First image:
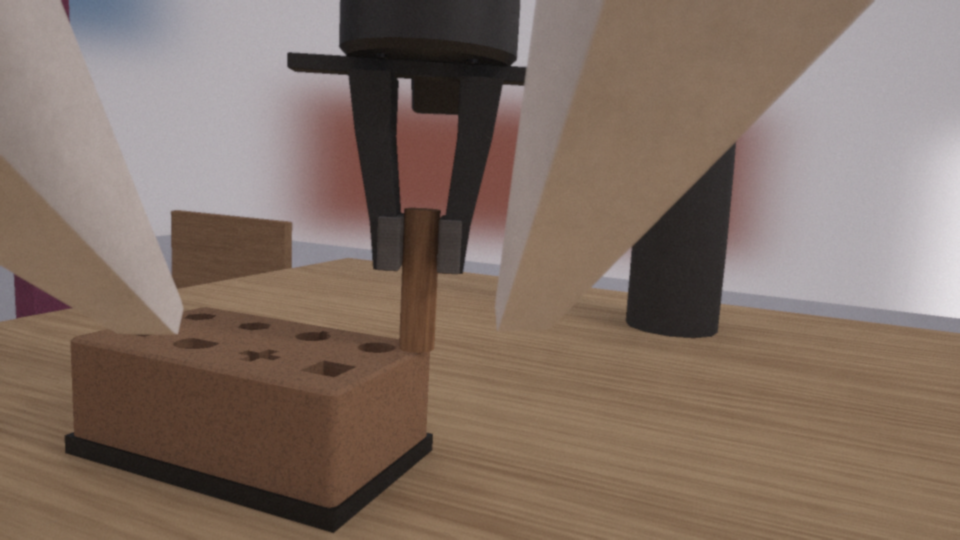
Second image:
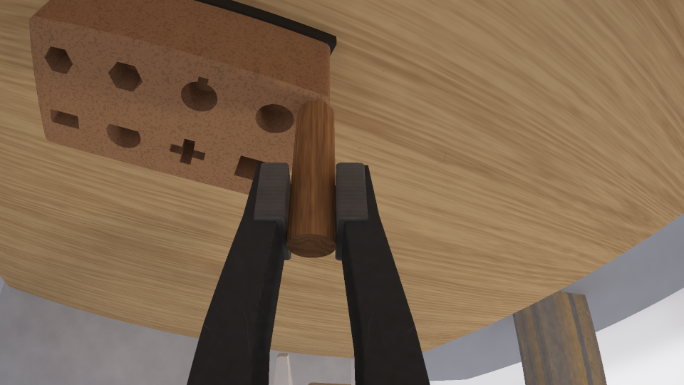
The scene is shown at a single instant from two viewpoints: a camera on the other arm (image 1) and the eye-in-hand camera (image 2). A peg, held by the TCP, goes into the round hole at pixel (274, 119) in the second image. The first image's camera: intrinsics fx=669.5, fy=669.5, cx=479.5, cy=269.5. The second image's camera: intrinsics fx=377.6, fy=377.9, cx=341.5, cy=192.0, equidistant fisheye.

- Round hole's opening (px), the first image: (376, 347)
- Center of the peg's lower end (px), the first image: (416, 347)
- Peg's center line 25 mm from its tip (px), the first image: (419, 289)
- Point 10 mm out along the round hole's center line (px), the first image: (377, 324)
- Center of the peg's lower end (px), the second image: (315, 115)
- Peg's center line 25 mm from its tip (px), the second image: (313, 162)
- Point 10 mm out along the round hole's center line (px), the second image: (271, 136)
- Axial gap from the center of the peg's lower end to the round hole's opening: 0.1 mm
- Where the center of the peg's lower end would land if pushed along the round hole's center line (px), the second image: (315, 115)
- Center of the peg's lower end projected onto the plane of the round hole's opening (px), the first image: (416, 348)
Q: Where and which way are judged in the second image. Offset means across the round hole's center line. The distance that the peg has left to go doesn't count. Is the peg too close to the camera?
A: Yes.
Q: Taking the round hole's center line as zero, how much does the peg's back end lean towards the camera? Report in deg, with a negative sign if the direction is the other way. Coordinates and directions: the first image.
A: 0
